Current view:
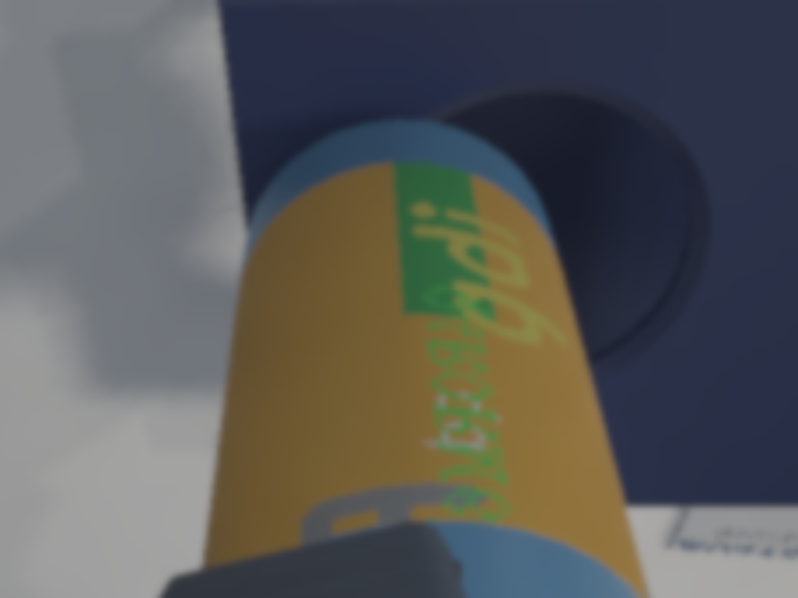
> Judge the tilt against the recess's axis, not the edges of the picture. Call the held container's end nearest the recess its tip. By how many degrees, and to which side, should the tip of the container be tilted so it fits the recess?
2.5° to the right
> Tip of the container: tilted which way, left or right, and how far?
2.5° to the left
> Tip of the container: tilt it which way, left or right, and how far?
2.5° to the right
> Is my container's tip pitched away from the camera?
Yes.
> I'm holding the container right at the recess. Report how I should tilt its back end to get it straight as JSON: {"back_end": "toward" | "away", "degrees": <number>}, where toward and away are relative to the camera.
{"back_end": "away", "degrees": 3.7}
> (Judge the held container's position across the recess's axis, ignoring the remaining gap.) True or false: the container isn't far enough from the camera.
True
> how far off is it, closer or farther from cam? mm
closer, 2.7 mm
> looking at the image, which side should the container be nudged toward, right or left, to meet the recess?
right
